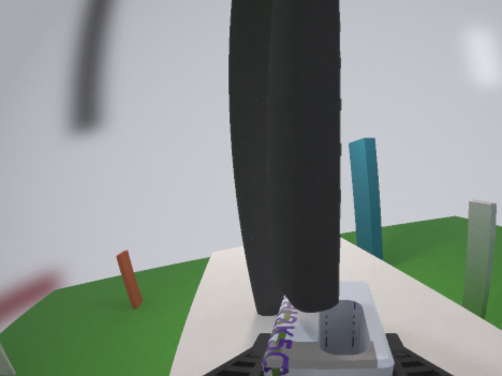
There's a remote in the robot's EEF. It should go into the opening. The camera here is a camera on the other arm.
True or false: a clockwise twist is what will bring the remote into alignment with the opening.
True
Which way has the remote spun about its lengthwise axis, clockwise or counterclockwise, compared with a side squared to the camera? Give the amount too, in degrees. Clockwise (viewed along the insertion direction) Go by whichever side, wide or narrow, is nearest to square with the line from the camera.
Counterclockwise, 19.7 degrees
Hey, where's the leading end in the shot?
[302, 290]
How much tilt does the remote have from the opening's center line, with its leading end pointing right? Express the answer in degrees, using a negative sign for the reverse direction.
0.0
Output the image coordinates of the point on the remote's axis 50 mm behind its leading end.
[299, 120]
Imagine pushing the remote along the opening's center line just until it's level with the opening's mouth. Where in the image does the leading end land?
[304, 314]
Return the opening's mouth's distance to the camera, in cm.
8.1 cm
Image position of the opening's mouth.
[342, 322]
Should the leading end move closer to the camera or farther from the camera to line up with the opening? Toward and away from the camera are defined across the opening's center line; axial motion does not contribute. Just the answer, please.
Closer
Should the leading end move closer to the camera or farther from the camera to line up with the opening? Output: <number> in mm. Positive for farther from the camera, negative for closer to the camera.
-5
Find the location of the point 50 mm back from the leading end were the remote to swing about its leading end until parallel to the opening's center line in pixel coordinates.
[299, 120]
